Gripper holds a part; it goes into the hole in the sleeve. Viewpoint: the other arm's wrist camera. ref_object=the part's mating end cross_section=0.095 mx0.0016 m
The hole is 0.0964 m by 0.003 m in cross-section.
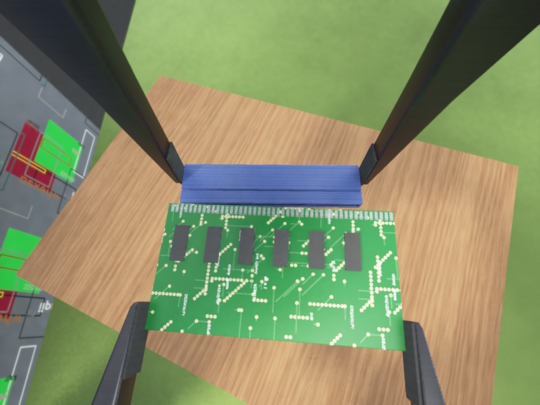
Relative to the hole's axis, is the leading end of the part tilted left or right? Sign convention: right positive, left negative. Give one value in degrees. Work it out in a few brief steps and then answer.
Leading end at [277, 207]
50 mm back along its center line: [269, 336]
If it were straight, that would be at [277, 337]
The difference has a component of 7.5 px left
At about 2.73 px/mm, that's 7.5 / 2.73 = 2.7 mm
Its back end leans asin(2.7 / 50) = 3° that way, so its leading end points right
Final answer: 3
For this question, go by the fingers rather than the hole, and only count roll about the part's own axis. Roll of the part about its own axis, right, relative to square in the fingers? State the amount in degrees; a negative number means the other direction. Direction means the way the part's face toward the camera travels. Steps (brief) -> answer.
Across its leading end, its midline runs from [175, 203] to [386, 211]
Square in the fingers, that would run from [175, 203] to [386, 211]
So it's rolled about 0°
Final answer: 0
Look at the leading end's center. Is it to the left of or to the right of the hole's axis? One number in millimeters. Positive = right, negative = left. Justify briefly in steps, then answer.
Leading end at [277, 207], hole at [271, 205]
Gap along the axis ≈ 12.3 mm
Pushed straight in, it lands at [277, 180]
Its miss has a component of 6.1 px right
Scale that way ≈ 2.0 px/mm
Offset = 6.1 / 2.0 = 3.0 mm
Final answer: 3.0
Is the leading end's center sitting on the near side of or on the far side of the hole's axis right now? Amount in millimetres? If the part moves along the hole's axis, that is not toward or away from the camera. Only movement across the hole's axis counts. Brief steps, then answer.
Leading end at [277, 207], hole at [271, 205]
Gap along the axis ≈ 12.3 mm
Pushed straight in, it lands at [277, 180]
Its miss has a component of 23.9 px to the near side
Scale that way ≈ 0.71 px/mm
Offset = 23.9 / 0.71 = 33.7 mm
Final answer: 33.7 mm to the near side
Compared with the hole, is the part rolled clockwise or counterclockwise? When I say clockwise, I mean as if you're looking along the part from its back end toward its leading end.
counterclockwise
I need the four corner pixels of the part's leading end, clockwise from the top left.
[174, 202], [387, 211], [386, 212], [176, 204]
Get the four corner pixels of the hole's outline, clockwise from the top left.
[185, 203], [356, 205], [355, 206], [187, 205]
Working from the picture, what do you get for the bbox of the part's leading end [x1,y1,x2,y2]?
[174, 202, 387, 212]
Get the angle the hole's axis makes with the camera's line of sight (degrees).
71
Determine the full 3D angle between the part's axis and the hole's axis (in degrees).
3
